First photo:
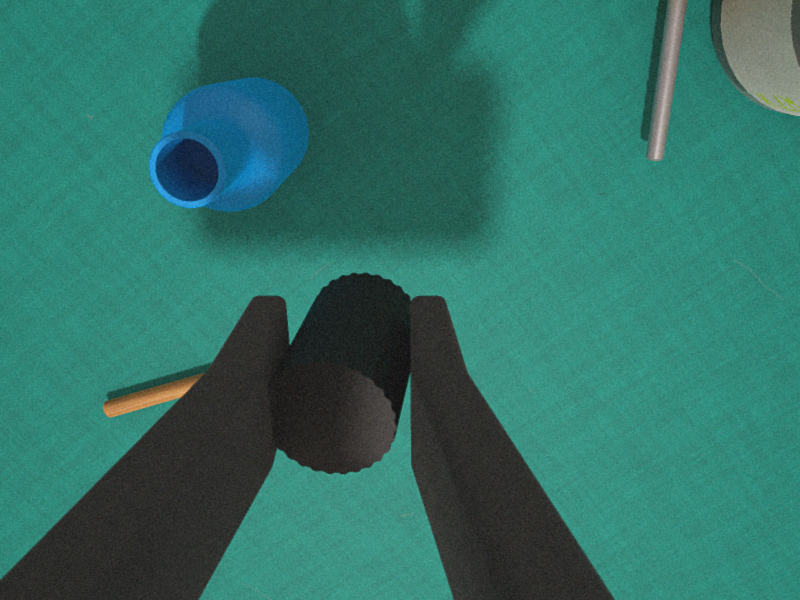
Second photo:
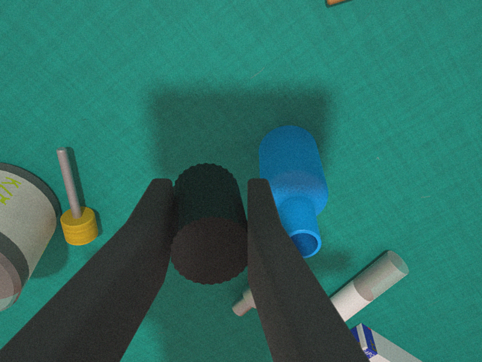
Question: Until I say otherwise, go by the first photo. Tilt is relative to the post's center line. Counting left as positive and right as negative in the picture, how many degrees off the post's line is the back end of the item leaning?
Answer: 7.4°
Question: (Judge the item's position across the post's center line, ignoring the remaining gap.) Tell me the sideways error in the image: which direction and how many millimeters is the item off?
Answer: Right, 29.1 mm
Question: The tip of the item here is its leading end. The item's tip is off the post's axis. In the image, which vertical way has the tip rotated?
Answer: Up
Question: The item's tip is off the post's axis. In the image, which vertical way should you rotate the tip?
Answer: Down
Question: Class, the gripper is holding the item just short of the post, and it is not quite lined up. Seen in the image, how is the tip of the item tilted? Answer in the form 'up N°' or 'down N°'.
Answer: up 7.8°
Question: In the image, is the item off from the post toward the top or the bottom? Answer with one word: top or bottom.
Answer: bottom
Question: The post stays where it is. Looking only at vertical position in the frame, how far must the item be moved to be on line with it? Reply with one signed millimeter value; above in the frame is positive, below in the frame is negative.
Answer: +24.7 mm
